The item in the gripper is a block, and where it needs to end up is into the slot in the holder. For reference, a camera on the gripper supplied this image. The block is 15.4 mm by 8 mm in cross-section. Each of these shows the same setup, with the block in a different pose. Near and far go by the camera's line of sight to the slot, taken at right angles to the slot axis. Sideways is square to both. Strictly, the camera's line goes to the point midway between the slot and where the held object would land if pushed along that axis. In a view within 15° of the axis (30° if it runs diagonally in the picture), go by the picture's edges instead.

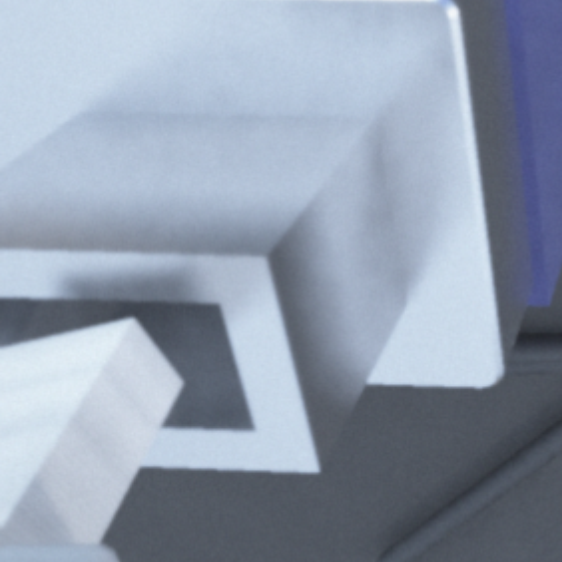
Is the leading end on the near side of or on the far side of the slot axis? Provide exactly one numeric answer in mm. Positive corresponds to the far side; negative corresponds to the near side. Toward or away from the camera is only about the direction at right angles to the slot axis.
-2.6
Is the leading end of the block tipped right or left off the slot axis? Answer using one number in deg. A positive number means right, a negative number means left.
-9
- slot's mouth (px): (116, 365)
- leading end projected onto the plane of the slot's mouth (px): (104, 333)
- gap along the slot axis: 3.4 mm

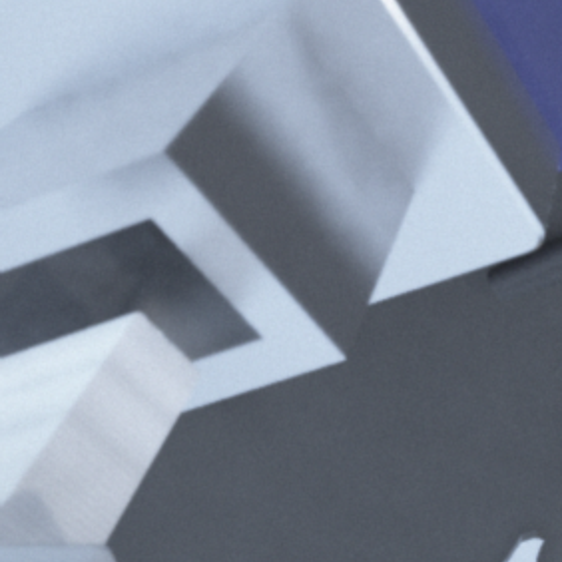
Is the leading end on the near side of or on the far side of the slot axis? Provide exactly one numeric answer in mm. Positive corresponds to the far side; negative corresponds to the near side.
+1.0
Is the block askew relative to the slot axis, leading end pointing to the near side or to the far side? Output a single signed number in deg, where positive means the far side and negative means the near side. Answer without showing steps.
0
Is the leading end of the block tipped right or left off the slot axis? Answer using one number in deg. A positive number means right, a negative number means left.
0
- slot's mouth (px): (100, 318)
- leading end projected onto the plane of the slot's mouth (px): (118, 335)
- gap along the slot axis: 2.8 mm

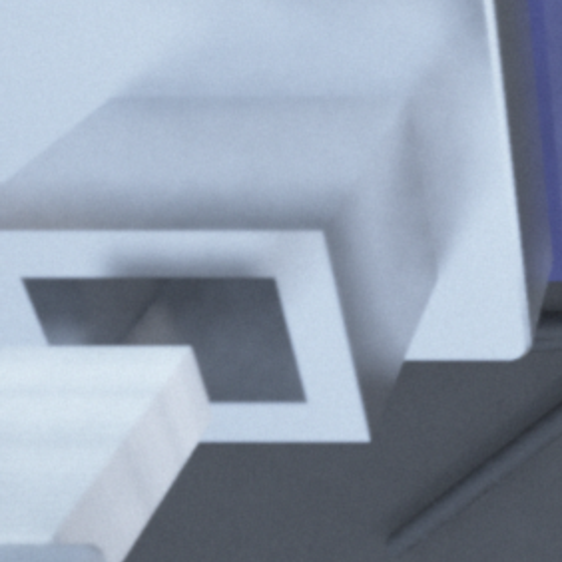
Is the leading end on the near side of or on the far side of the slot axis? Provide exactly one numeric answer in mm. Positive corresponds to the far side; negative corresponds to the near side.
-0.4
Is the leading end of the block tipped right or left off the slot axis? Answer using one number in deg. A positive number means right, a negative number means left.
0
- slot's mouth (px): (169, 342)
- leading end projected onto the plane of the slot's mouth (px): (153, 330)
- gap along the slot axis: 5.2 mm

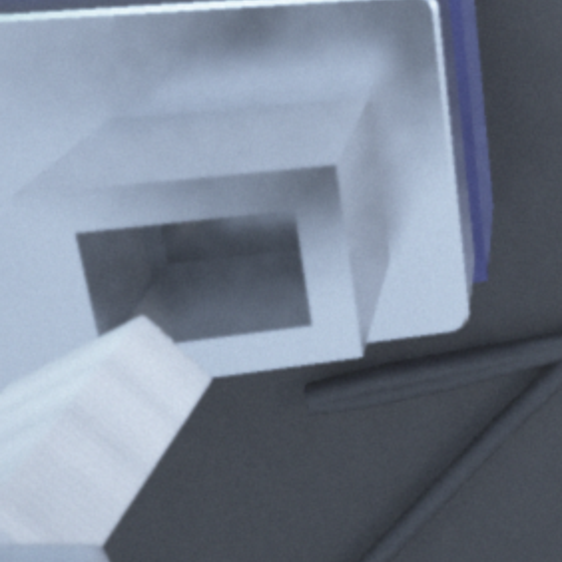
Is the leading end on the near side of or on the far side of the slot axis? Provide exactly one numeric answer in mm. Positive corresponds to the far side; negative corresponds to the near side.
-6.4
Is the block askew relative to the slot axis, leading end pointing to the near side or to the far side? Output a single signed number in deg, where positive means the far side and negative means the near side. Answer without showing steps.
-15
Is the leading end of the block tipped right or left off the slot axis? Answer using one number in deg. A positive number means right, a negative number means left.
+4
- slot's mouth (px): (198, 281)
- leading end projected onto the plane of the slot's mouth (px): (215, 231)
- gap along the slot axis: 25.7 mm

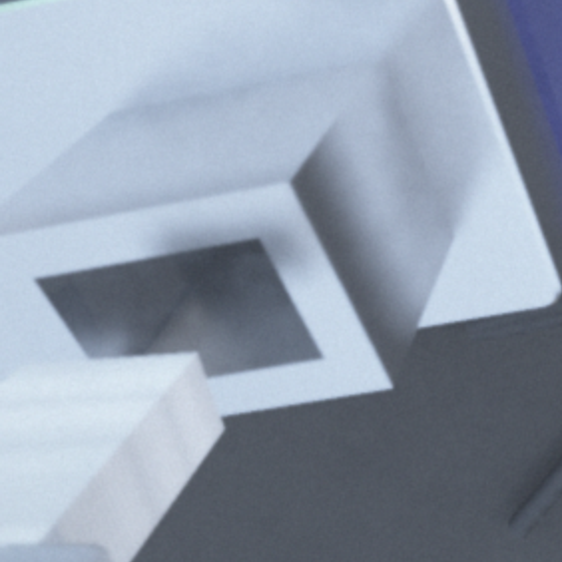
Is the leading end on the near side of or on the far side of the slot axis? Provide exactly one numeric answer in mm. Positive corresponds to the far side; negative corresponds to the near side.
-0.3
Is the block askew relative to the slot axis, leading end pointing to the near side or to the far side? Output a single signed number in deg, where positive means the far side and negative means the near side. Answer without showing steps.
+3
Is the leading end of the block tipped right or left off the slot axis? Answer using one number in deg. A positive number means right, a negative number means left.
+5
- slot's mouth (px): (182, 319)
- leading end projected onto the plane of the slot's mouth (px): (183, 318)
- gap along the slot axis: 8.4 mm
